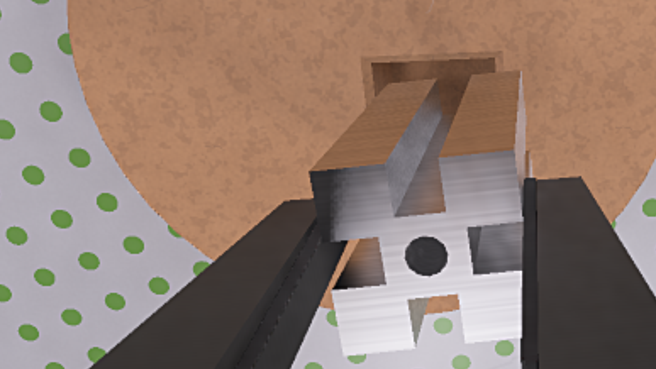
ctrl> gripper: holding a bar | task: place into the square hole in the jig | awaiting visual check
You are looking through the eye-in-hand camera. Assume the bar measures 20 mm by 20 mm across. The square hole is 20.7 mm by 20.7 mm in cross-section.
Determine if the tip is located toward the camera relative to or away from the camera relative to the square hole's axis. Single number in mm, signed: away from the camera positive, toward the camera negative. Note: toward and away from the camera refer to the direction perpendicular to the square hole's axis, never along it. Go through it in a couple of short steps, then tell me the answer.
Tip at (463, 140), square hole at (437, 121)
Gap along the axis ≈ 14.5 mm
Pushed straight in, it lands at (468, 112)
Its miss has a component of 16.6 px toward the camera
Scale that way ≈ 5.57 px/mm
Offset = 16.6 / 5.57 = 3.0 mm
Final answer: -3.0
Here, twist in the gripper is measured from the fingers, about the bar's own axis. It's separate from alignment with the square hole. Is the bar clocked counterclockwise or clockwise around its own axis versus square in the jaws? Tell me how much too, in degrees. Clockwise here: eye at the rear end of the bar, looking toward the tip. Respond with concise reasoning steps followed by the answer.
Across its tip, its midline runs from (398, 147) to (528, 133)
Square in the fingers, that would run from (398, 146) to (528, 135)
So it's rolled about 1° counterclockwise
Final answer: counterclockwise, 1°
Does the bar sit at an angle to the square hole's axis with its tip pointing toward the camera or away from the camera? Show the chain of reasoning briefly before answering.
If it were straight, the bar would be seen about 20° from end-on
It's seen about 15° from end-on
Its rear end leans 20 - 15 = 5° toward the camera, so its tip points away from the camera
Final answer: away
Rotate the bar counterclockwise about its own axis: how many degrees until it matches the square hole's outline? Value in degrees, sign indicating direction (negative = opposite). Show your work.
Across its tip, its midline runs from (398, 147) to (528, 133)
Matched to the square hole, that would run from (397, 143) to (528, 137)
So it's rolled about 4° counterclockwise
Final answer: -4
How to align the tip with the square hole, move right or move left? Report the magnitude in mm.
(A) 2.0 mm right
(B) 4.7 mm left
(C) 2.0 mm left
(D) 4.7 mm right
B
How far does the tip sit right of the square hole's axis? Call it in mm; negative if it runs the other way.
4.7
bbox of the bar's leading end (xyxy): [388, 69, 535, 208]
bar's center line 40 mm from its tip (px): (433, 233)
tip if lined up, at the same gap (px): (428, 151)
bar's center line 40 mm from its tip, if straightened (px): (439, 264)
